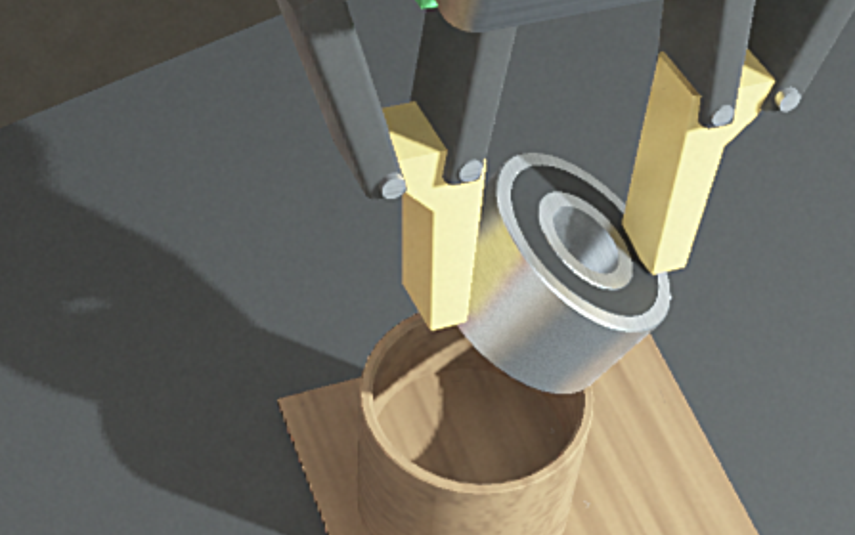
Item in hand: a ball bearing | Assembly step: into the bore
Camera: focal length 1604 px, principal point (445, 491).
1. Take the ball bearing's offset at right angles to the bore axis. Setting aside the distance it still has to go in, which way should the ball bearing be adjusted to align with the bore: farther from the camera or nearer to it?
Nearer

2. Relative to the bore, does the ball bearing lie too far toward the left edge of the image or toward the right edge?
It lies too far toward the right edge.

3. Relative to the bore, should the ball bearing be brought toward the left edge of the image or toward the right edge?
It should be brought toward the left edge.

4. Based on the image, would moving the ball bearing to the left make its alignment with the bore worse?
No

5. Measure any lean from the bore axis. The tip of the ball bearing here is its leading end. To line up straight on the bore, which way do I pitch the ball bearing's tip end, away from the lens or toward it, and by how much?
Away from the lens, 12°

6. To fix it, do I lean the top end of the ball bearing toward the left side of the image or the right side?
Left side

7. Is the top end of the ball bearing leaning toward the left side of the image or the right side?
Right side
